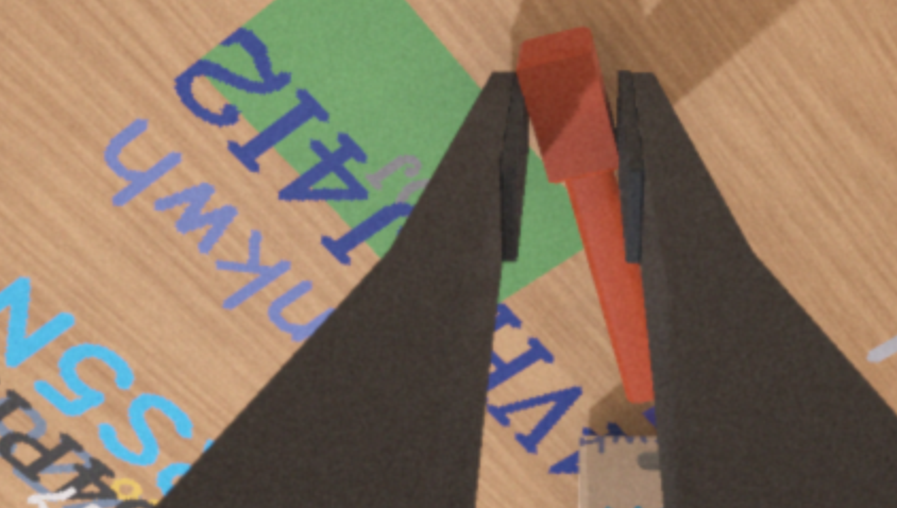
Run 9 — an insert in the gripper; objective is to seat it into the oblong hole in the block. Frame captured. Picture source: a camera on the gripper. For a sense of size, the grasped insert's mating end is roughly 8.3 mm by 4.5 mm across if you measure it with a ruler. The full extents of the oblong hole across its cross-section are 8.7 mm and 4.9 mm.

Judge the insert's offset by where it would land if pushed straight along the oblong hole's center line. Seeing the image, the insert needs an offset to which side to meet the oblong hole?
The right
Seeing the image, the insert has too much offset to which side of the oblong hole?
The left
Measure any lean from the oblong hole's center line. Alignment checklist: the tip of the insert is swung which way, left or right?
right
